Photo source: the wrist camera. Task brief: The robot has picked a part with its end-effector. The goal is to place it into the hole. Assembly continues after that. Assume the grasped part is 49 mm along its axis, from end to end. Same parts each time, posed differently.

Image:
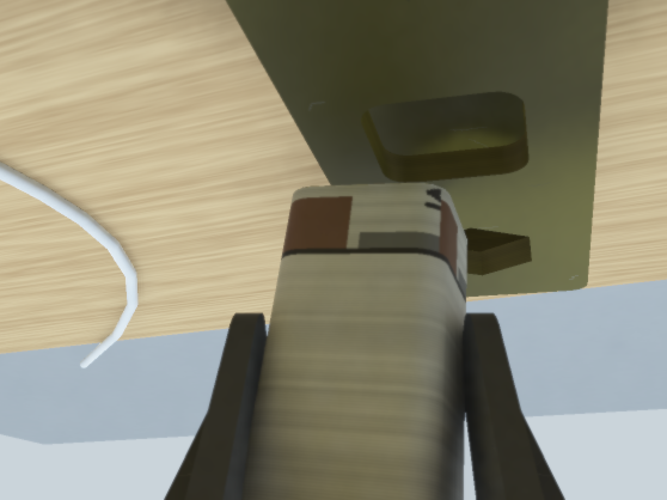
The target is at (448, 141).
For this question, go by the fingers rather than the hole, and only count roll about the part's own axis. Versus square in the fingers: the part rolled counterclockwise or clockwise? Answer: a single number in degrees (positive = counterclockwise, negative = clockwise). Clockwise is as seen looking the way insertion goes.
16

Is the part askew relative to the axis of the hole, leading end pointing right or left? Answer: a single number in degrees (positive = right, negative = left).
5

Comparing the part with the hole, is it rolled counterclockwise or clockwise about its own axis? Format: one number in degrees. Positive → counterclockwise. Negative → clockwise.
3

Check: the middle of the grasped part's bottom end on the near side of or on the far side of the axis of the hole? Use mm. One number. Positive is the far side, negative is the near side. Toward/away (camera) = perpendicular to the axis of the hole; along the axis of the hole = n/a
6.5

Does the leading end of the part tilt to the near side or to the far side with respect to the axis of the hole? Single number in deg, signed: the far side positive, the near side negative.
-1
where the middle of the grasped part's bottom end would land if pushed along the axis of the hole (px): (382, 160)

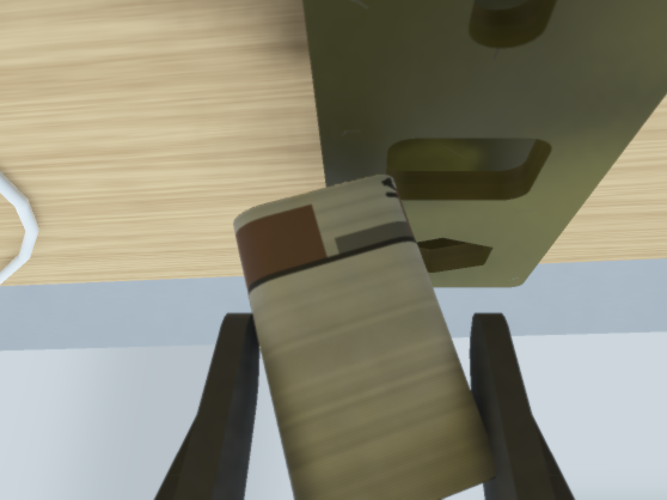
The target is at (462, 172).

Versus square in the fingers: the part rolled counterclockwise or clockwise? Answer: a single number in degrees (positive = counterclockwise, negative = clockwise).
-5

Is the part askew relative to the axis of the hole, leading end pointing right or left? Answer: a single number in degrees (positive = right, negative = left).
-18

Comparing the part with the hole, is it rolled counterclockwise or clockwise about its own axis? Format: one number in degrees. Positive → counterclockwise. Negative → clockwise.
-5

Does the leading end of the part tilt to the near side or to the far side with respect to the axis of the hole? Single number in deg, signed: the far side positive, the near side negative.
-1
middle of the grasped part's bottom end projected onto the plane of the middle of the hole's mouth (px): (315, 173)

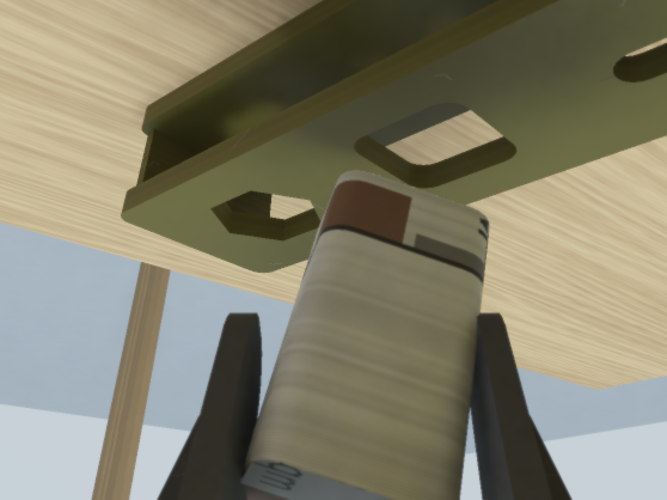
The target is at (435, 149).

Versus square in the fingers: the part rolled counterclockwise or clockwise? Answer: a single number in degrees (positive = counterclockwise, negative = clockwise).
-14

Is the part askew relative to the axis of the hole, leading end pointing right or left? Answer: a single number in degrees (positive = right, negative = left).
12

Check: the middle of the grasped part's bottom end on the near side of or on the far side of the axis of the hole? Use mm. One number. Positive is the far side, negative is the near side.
-12.9

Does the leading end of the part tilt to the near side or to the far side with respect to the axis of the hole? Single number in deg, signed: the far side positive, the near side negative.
9
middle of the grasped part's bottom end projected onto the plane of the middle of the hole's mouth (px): (395, 121)

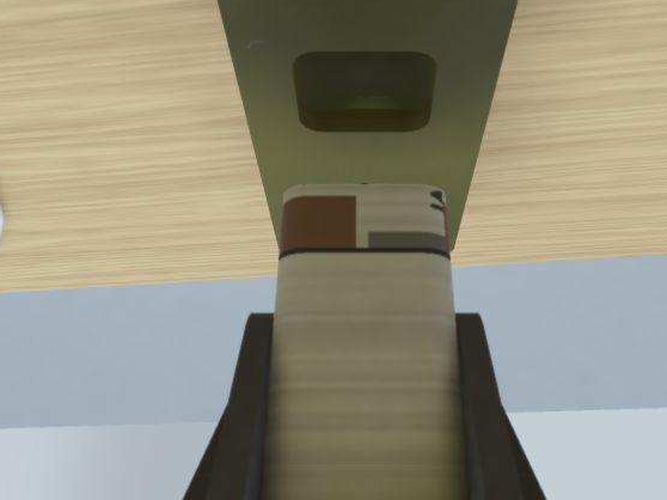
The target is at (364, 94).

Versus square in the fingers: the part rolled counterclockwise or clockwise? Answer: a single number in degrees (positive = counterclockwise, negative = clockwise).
0

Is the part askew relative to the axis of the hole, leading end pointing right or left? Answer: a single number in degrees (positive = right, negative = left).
0

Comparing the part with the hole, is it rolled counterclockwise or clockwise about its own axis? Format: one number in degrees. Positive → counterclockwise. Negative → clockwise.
0

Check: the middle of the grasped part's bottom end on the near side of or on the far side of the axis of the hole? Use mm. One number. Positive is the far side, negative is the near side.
0.0

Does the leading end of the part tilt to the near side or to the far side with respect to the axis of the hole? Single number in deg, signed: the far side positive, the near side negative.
0
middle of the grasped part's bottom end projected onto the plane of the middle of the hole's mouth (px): (364, 94)
